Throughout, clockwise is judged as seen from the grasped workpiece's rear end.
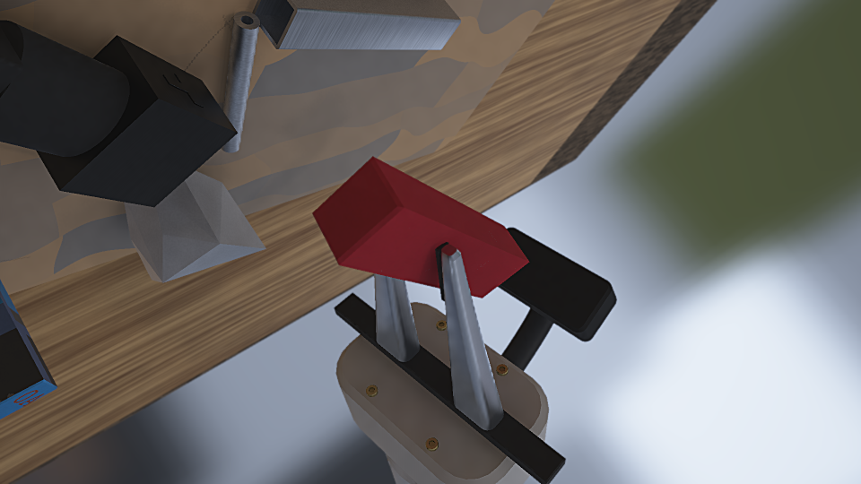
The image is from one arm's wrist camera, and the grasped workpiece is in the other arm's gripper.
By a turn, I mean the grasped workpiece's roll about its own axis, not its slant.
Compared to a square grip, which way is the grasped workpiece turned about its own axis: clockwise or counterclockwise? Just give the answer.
Counterclockwise
